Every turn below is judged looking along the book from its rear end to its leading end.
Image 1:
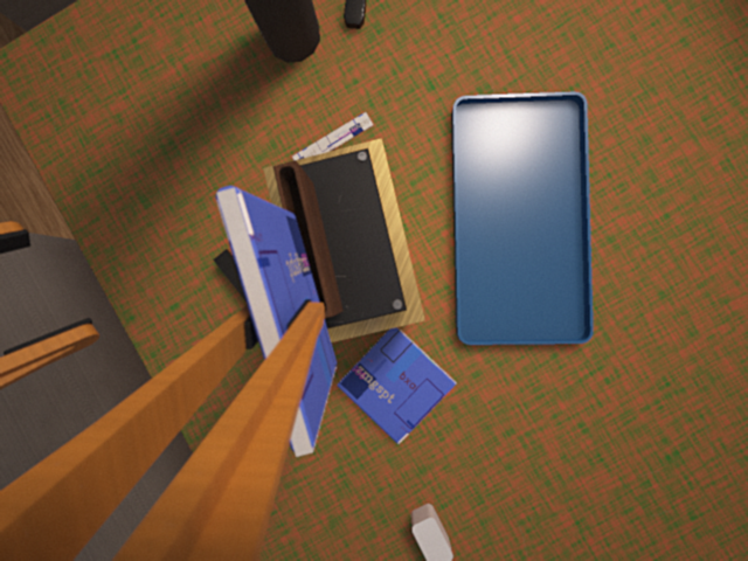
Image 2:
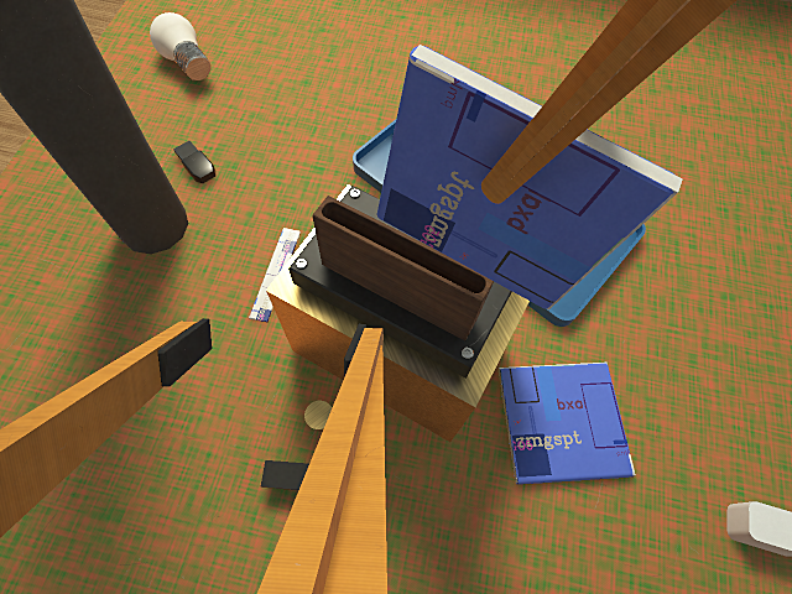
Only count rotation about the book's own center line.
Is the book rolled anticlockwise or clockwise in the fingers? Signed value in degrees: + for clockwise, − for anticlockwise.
-16.7
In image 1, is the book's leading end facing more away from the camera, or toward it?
away
